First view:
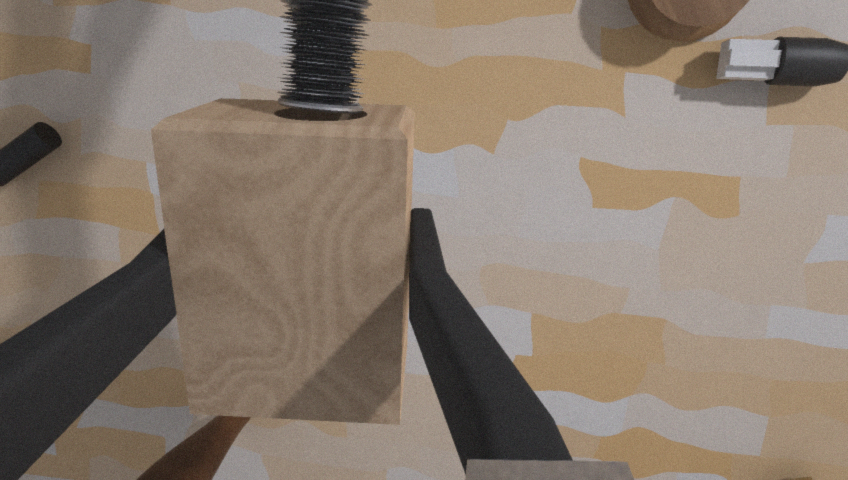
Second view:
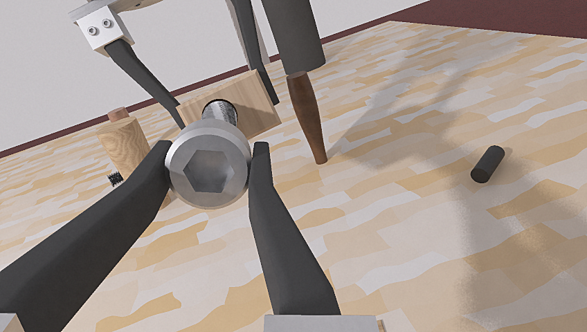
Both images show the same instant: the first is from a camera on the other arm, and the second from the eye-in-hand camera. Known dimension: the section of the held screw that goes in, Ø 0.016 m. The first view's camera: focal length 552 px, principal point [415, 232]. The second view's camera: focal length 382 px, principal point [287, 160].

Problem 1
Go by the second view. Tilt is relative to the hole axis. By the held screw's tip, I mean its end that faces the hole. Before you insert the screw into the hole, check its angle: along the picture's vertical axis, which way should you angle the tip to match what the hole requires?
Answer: Down
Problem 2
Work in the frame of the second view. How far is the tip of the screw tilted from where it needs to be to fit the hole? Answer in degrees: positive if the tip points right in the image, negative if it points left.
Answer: +1.7°
